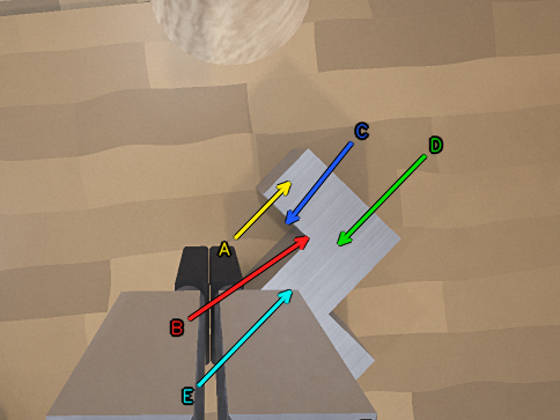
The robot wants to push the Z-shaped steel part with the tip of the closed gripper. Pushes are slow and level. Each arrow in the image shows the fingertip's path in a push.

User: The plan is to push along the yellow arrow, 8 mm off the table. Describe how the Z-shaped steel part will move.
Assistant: It slides, and turns clockwise by about 25° (seen from above).
